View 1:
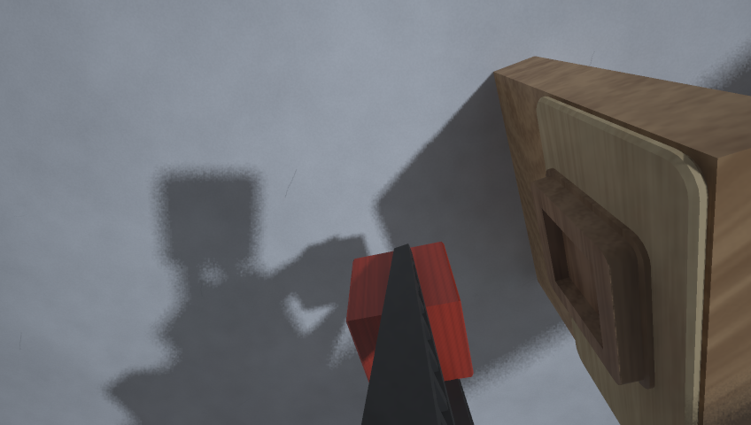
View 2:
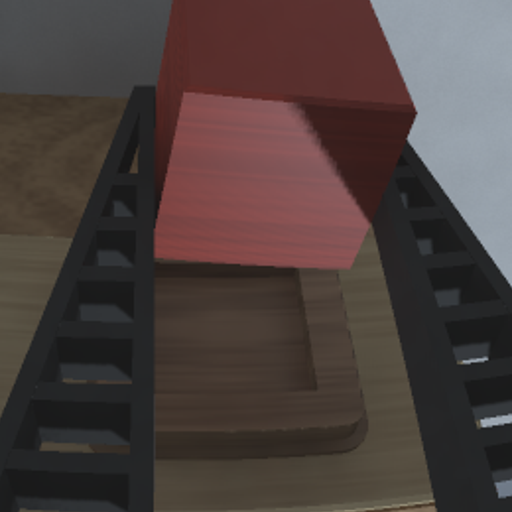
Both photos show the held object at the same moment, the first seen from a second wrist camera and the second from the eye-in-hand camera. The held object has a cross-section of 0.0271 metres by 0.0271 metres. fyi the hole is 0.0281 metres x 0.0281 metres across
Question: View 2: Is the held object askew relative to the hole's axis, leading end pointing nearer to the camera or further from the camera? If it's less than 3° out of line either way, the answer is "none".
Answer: none
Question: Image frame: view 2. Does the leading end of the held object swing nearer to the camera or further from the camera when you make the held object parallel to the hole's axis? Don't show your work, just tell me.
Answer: further
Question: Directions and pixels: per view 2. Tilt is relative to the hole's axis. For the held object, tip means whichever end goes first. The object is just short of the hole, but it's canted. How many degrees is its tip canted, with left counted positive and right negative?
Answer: +6°
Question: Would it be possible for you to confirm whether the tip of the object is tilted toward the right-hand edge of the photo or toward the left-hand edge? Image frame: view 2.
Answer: It is tilted toward the left-hand edge.
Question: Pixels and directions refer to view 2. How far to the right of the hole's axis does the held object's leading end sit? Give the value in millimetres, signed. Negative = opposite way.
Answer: -0.2
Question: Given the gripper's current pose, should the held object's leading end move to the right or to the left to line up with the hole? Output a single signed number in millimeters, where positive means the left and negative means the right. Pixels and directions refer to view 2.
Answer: -0.2
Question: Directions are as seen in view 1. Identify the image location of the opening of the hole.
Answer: [570, 274]
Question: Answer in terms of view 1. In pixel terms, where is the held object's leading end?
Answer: [457, 304]
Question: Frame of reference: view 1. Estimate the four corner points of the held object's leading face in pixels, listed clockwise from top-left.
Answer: [443, 243], [460, 300], [473, 373], [455, 307]
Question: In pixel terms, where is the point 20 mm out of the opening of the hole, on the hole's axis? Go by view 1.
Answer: [497, 294]
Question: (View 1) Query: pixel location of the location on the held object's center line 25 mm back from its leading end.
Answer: [373, 319]
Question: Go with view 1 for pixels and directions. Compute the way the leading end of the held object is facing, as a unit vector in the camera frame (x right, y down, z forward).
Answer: [0.97, -0.21, -0.12]
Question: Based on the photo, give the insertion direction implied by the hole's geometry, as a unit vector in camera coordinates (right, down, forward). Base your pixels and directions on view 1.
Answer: [0.94, -0.31, -0.16]
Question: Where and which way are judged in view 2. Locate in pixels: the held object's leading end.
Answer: [242, 196]
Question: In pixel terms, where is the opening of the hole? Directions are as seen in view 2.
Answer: [225, 324]
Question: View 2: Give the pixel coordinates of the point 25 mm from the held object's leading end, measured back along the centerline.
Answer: [282, 56]
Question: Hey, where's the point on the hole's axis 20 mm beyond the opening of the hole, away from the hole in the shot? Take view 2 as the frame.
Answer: [236, 250]
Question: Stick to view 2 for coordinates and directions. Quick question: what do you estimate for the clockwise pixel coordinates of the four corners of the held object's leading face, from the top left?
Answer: [153, 129], [315, 144], [343, 268], [152, 257]
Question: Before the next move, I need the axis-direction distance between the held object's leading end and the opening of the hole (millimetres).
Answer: 31.5 mm
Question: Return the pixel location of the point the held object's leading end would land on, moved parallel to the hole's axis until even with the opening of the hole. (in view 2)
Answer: [224, 322]
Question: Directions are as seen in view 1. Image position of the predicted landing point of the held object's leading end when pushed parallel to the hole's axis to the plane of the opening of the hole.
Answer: [569, 273]
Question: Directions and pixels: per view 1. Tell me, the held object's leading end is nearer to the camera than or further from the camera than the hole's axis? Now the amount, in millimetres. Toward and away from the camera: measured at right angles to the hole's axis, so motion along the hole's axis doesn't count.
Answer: further, 0.4 mm
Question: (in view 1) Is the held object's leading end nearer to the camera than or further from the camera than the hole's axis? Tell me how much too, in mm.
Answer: further, 0.4 mm
